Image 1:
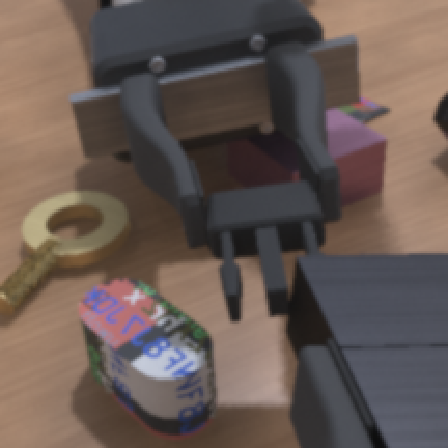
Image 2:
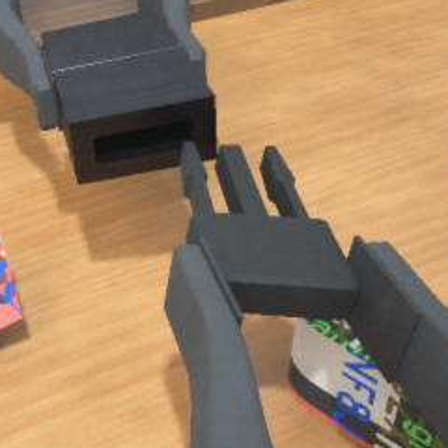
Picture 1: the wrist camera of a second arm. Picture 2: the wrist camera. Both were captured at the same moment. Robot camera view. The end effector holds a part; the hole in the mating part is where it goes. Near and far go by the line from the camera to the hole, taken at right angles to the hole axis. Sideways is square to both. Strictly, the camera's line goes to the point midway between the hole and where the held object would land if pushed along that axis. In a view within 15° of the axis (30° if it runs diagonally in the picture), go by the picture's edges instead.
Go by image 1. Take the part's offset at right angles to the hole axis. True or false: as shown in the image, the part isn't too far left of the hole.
False
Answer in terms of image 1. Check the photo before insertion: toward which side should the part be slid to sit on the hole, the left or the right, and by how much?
The right, 18.9 mm
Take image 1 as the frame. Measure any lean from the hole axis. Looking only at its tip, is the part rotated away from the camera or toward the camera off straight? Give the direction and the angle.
Toward the camera, 4°
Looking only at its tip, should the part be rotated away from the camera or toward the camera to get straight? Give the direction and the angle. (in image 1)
Away from the camera, 4°
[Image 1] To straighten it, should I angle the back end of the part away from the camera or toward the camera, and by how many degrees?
Toward the camera, 4 degrees
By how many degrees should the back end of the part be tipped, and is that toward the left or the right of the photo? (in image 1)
6°, toward the left.
